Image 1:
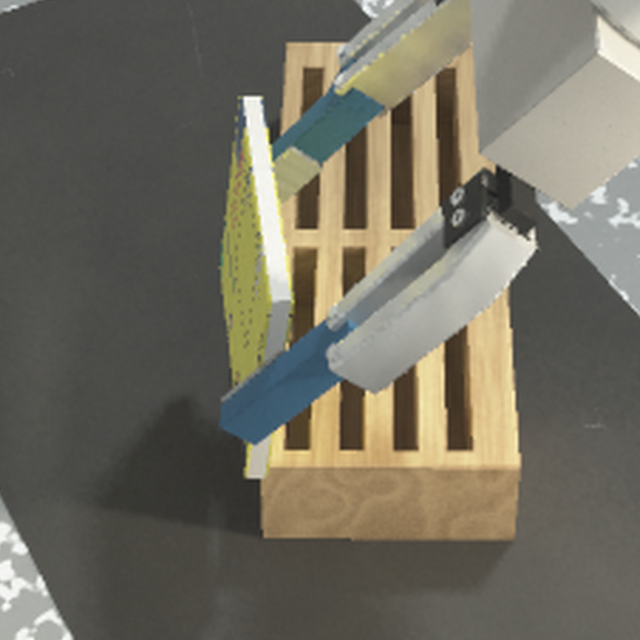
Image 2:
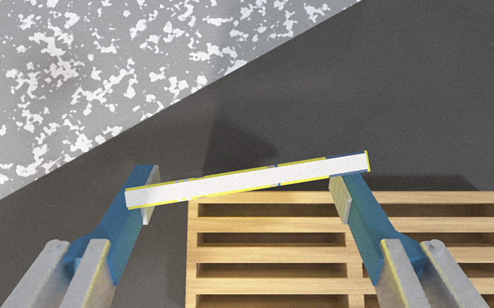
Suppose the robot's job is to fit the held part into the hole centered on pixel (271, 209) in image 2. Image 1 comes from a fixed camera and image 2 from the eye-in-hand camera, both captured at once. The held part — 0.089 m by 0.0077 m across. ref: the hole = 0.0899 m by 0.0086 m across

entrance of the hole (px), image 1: [301, 342]
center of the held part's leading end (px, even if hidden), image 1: [242, 368]
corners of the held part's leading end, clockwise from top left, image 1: [222, 270], [238, 269], [264, 476], [247, 477]
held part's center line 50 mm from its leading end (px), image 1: [255, 267]
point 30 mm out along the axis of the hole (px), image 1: [299, 282]
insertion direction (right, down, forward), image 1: [-0.01, 0.81, 0.58]
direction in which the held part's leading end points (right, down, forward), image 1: [-0.13, 0.80, 0.58]
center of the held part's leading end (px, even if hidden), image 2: [247, 177]
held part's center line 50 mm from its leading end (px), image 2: [247, 178]
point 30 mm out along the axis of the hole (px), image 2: [275, 209]
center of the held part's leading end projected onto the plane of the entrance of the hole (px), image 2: [247, 178]
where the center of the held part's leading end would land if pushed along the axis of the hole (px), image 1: [242, 375]
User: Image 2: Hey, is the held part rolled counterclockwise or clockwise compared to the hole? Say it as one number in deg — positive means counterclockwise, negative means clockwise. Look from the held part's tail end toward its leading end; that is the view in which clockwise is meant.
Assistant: 9
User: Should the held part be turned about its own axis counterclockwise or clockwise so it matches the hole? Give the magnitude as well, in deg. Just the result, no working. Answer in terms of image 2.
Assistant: clockwise, 9°
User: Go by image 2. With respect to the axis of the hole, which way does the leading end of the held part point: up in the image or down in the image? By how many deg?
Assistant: up, 7°
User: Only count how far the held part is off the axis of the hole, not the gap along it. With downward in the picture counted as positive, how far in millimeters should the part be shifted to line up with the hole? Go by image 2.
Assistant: +19.4 mm
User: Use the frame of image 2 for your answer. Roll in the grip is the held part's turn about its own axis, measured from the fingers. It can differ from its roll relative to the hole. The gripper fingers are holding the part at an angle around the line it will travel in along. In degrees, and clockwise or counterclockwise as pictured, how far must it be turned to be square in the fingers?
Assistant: 9 degrees, clockwise
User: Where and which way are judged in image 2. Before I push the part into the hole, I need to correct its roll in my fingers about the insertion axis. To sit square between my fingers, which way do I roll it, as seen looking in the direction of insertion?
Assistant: Clockwise
